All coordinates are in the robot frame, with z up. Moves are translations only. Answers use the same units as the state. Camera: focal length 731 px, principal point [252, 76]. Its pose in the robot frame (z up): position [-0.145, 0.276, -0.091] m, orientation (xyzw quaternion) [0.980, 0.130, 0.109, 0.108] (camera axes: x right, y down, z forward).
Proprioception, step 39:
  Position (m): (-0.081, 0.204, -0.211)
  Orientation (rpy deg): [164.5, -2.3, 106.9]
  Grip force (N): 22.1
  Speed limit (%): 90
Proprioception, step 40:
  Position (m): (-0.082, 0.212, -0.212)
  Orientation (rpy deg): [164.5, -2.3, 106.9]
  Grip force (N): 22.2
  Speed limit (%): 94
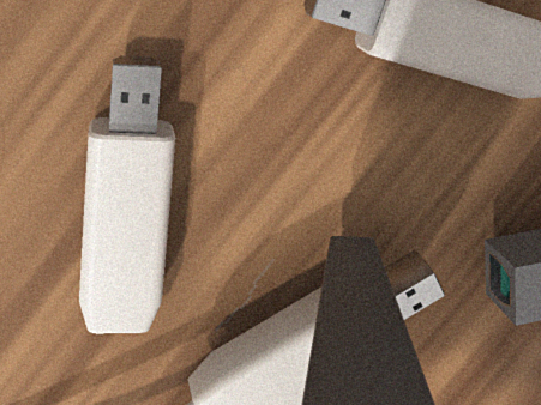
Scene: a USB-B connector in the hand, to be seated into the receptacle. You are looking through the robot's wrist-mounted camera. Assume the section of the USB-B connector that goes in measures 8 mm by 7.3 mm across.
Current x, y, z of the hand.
(-0.082, 0.212, -0.212)

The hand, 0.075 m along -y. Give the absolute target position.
(-0.082, 0.137, -0.212)
